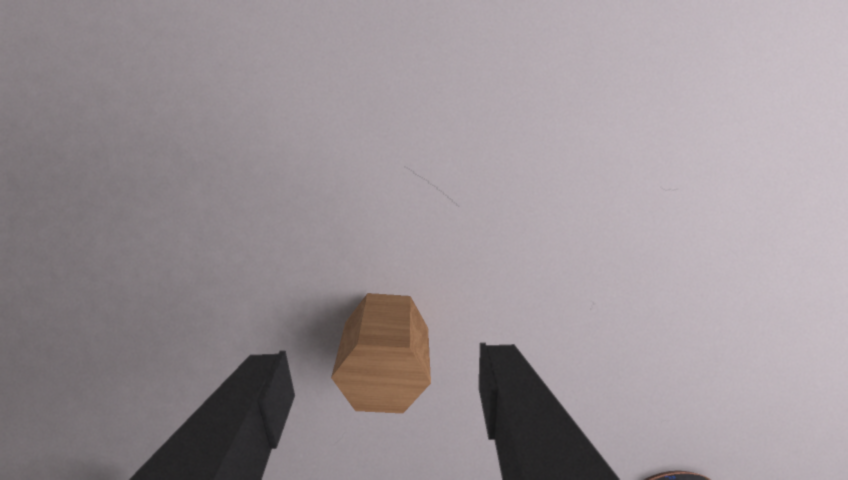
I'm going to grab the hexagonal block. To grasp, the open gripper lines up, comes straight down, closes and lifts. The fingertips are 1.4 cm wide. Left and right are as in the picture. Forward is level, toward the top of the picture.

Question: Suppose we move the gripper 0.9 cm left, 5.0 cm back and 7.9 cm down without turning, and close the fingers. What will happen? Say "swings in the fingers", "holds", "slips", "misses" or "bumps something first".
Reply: holds

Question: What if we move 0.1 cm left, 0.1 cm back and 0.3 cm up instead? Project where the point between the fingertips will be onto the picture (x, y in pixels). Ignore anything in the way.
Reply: (378, 381)

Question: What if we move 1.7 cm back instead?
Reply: (387, 418)

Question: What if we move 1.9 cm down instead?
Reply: (389, 323)
